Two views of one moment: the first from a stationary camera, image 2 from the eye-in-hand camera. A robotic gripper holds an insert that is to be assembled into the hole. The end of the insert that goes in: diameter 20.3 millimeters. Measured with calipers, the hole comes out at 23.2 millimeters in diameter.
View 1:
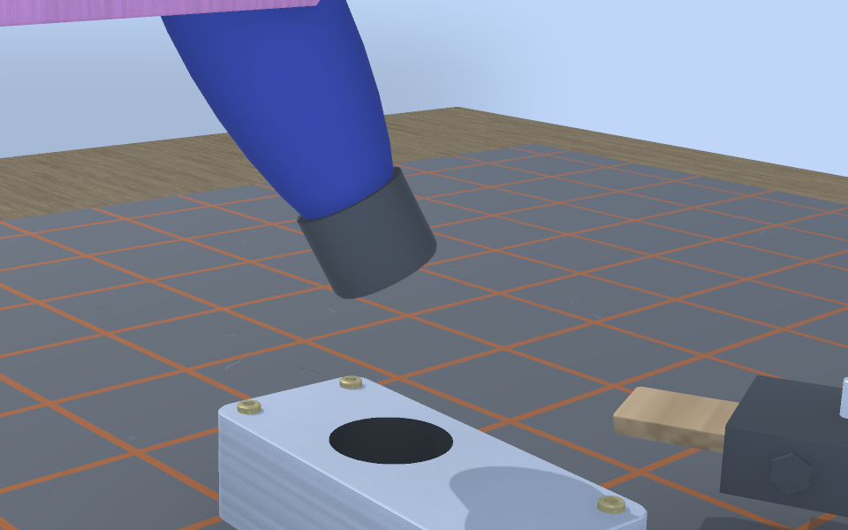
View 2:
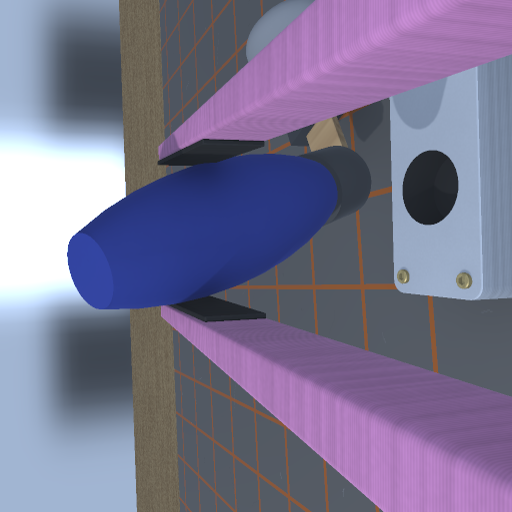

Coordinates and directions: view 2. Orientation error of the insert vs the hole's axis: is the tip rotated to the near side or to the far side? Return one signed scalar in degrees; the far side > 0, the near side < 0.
25

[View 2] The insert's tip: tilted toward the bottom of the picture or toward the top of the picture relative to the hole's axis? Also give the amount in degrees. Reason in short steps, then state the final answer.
Tip at (339, 180)
50 mm back along its center line: (222, 223)
If it were straight, that would be at (173, 178)
The difference has a component of 42.0 px toward the bottom of the picture
At about 4.03 px/mm, that's 42.0 / 4.03 = 10.4 mm
Its rear end leans asin(10.4 / 50) = 12° that way, so its tip points toward the top of the picture
=> 12° up

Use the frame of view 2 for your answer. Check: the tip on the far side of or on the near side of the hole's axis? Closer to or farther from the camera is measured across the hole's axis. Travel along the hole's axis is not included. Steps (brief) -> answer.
View 2: tip at (339, 180), hole at (428, 187)
View 1: tip at (387, 270), hole at (391, 439)
Let g be the gap along the axis, d the offset away from view 2's camera, and s the offset downward in view 2
s ≈ -1.9 mm
In view 2 it looks 23.0 mm out along the axis: 0.75 g + 0.67 d = 23.0
In view 1 it looks -1.3 mm across the axis (right is positive): 0.85 d - 0.52 s = -1.3
Solving: g = 33.1 mm, d = -2.7 mm
=> Near side
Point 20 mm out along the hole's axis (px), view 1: (393, 337)
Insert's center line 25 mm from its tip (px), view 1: (324, 146)
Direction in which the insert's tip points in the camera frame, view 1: [0.43, 0.86, 0.27]
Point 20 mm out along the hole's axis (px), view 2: (373, 187)
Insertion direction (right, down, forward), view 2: [0.96, -0.02, 0.26]
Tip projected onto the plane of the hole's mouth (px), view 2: (435, 181)
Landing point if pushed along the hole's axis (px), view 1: (383, 445)

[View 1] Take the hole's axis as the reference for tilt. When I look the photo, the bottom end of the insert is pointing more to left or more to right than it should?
right
